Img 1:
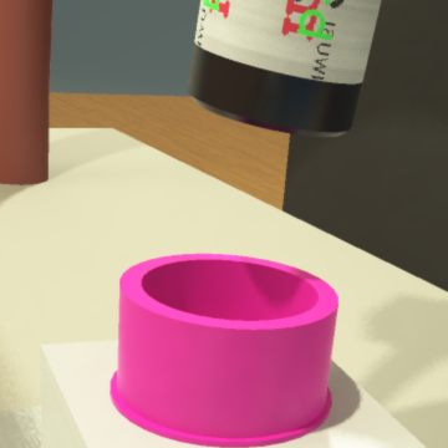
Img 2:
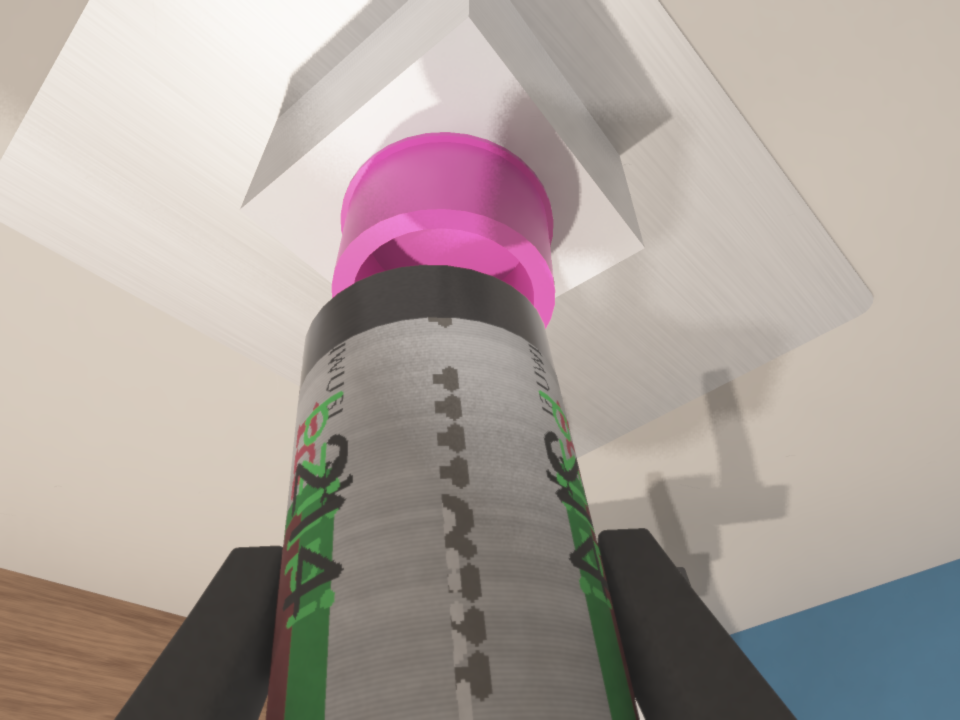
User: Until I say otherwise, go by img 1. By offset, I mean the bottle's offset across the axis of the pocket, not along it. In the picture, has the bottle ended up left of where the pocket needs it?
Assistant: No

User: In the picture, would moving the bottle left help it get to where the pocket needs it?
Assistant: Yes

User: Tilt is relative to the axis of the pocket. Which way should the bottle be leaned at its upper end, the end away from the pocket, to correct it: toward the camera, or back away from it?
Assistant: Back away from it

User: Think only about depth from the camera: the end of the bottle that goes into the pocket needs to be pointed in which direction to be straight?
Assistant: Toward the camera

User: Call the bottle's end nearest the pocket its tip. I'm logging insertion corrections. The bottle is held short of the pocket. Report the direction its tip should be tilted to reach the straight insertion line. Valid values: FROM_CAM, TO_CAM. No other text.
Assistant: TO_CAM

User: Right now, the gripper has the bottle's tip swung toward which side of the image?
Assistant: Left

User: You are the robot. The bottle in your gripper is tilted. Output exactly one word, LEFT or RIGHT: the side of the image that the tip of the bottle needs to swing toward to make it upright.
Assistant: RIGHT

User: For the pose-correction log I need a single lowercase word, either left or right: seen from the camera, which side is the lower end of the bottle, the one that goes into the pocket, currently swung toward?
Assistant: left

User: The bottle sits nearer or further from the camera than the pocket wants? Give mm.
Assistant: Further, 28 mm.

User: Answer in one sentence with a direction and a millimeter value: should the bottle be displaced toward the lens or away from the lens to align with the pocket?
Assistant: It should be displaced 28 mm toward the lens.
